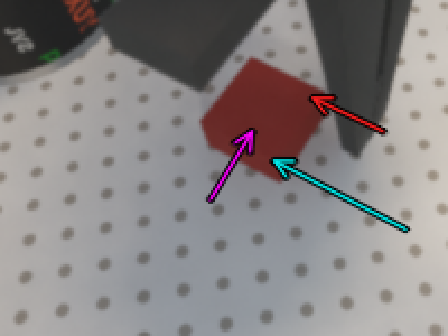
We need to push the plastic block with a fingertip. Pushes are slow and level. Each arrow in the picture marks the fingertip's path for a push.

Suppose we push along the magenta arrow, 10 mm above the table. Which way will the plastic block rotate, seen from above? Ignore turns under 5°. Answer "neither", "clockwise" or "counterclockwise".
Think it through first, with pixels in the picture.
The push goes from [210, 199] to [251, 132].
In the picture, it goes mostly up.
The center of mass is at [265, 118]. Projected to the push's height, it's at [264, 113].
The push's line passes through the center of mass.
Pushing up, through the center of mass, slides it with almost no turn.
Answer: neither
